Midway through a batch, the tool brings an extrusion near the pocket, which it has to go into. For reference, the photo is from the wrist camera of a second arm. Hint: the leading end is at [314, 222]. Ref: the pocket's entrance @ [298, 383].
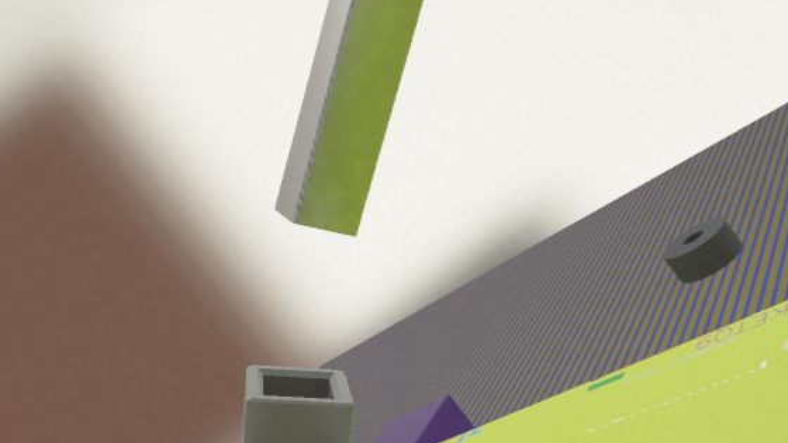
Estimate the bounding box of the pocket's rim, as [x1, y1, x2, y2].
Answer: [263, 370, 335, 397]
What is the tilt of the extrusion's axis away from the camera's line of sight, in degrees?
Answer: 82
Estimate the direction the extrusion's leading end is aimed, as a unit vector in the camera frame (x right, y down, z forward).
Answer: [-0.26, 0.94, 0.23]
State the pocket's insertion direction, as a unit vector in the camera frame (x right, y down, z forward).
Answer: [-0.08, 0.96, 0.25]
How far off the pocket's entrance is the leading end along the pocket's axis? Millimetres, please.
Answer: 26.3 mm
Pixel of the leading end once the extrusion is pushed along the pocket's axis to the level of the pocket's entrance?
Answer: [300, 394]
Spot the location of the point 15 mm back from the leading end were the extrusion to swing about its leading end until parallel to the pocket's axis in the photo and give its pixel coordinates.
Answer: [323, 116]
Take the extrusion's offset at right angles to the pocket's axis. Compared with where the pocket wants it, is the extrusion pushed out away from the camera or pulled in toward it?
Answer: Pulled in
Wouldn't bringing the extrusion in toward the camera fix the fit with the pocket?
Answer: No
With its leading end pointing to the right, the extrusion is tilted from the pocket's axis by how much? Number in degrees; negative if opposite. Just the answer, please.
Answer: -10
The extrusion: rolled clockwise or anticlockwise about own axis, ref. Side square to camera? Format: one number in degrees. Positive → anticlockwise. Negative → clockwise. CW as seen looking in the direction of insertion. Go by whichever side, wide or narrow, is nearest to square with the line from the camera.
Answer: +21
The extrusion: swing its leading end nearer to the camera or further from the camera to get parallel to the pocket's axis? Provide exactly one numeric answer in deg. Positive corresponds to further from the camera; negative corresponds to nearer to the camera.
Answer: +1
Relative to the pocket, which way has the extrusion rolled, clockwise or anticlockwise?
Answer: Anticlockwise
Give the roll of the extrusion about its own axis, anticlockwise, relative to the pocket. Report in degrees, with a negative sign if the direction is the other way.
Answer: +15
